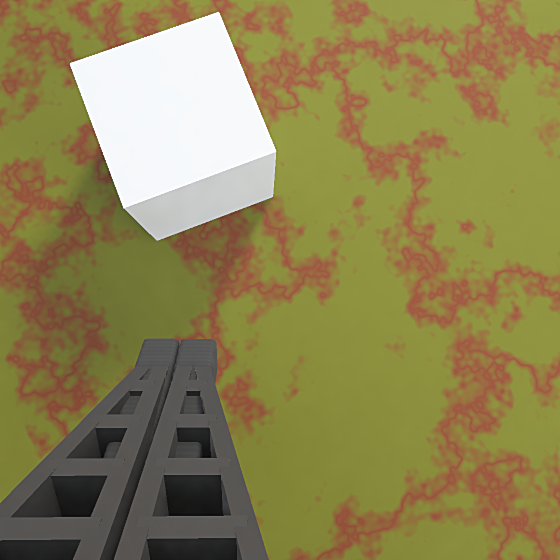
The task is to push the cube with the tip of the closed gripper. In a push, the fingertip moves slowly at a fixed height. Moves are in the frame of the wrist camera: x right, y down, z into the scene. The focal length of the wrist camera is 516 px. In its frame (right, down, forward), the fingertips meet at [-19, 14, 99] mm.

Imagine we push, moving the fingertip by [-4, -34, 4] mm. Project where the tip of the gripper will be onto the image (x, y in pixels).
[167, 178]

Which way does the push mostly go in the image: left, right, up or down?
up

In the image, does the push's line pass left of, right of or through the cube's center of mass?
Left of it

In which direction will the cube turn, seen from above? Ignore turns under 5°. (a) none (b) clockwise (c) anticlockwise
b

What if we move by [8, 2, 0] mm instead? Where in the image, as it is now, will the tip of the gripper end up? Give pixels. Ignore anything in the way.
[222, 365]

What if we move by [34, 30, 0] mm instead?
[357, 513]
